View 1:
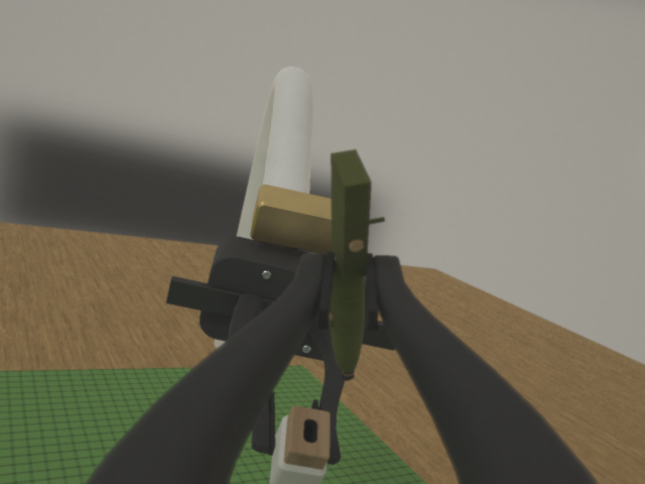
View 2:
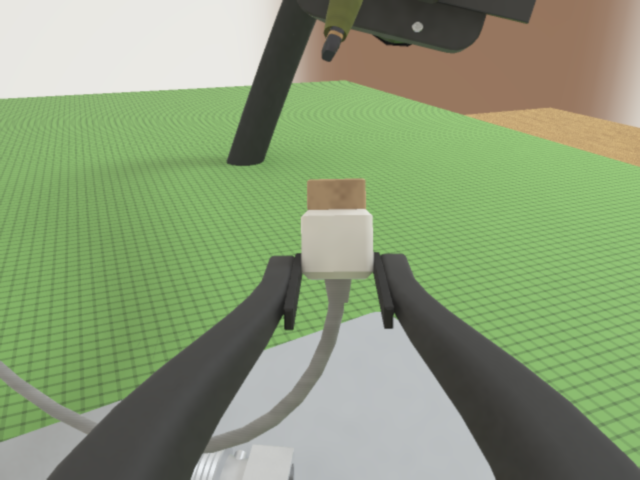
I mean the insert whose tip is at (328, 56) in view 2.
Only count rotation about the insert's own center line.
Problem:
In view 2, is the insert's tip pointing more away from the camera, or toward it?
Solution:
toward
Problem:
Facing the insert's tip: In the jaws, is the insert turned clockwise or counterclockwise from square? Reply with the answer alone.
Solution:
clockwise
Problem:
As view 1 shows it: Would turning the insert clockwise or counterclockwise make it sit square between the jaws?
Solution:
clockwise
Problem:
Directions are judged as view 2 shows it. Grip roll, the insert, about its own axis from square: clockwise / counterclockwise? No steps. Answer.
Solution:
clockwise
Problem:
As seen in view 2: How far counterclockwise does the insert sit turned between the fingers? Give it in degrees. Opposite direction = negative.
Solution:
-17
